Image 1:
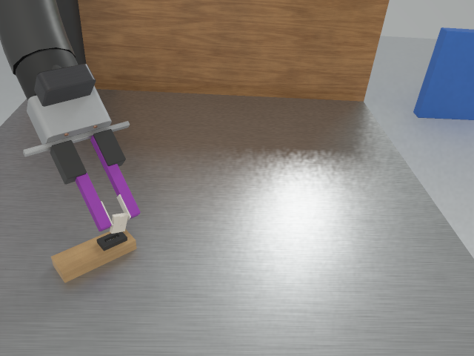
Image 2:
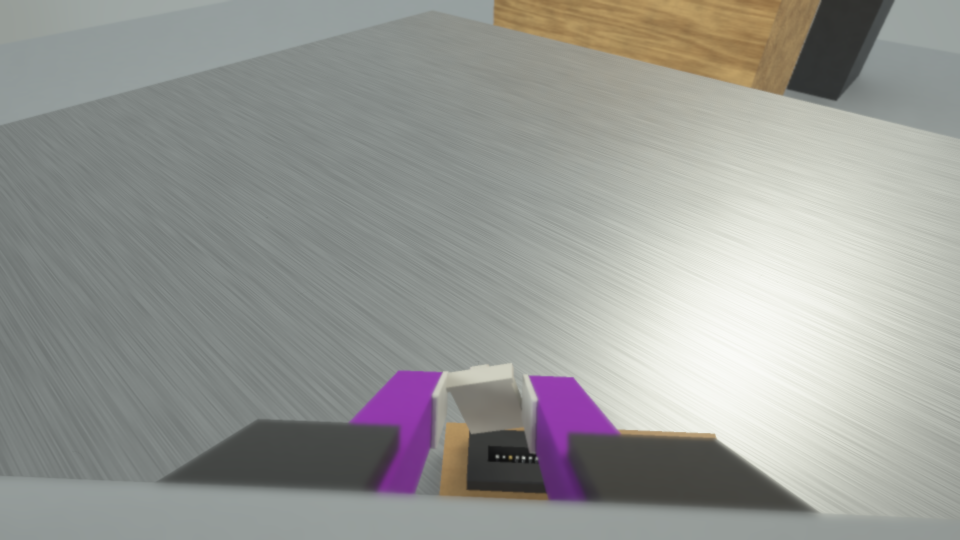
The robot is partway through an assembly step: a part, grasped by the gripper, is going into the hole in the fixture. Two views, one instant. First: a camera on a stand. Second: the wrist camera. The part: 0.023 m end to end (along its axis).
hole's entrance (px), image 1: (111, 237)
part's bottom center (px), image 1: (117, 231)
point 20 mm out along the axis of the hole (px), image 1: (110, 224)
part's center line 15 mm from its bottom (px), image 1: (119, 220)
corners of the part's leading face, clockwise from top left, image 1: (109, 231), (123, 229), (124, 231), (111, 233)
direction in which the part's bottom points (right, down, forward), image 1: [-0.28, 0.88, 0.38]
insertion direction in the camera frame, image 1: [-0.06, 0.83, 0.56]
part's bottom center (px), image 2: (499, 424)
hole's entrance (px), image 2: (517, 454)
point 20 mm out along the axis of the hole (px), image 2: (521, 415)
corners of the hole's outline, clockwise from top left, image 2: (488, 445), (546, 448), (547, 464), (487, 461)
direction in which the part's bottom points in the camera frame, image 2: [0.28, 0.75, 0.60]
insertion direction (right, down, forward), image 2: [-0.01, 0.77, 0.64]
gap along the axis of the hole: 9.5 mm
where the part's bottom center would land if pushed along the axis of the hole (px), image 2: (498, 442)
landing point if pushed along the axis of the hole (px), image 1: (118, 237)
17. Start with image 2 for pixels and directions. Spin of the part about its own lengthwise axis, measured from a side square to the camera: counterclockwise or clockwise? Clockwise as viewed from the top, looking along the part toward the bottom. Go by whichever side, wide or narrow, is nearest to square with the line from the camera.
clockwise
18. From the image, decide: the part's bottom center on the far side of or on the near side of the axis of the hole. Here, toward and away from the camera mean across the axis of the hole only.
far side
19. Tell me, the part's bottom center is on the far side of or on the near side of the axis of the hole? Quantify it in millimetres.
far side, 3.5 mm
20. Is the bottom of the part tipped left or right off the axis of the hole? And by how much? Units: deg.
right, 17°
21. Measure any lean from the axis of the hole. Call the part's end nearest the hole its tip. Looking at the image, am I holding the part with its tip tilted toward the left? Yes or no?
No
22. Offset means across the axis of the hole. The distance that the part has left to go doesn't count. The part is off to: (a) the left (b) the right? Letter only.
a
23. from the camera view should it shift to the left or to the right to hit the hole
to the right
